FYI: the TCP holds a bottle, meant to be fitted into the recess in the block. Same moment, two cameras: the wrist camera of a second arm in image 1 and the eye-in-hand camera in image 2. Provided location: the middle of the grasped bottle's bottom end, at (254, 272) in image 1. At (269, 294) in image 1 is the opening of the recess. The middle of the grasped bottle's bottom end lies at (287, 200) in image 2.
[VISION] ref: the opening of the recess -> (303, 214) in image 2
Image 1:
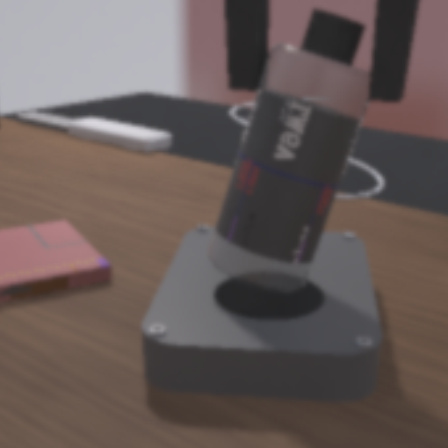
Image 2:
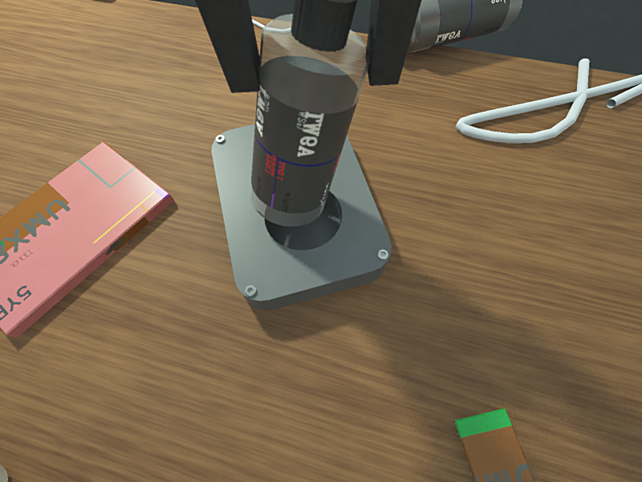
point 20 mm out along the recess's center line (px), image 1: (271, 233)
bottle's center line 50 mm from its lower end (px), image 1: (305, 120)
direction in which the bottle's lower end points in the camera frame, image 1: [-0.31, 0.92, 0.25]
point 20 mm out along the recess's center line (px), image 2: (299, 189)
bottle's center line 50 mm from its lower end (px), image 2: (307, 97)
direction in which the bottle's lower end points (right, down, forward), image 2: [-0.21, 0.59, 0.78]
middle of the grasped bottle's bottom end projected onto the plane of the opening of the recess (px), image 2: (288, 205)
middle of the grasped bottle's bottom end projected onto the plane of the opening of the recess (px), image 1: (254, 284)

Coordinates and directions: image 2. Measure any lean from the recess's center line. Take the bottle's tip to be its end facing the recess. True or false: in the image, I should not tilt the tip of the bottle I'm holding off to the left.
True

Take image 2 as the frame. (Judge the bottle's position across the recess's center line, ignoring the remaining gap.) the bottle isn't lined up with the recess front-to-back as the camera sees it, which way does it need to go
forward, toward the camera

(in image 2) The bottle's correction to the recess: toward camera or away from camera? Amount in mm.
Toward camera, 6 mm.

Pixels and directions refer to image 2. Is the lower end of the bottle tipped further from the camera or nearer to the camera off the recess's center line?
nearer

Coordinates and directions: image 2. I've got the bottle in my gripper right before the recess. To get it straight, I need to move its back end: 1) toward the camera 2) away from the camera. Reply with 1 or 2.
1
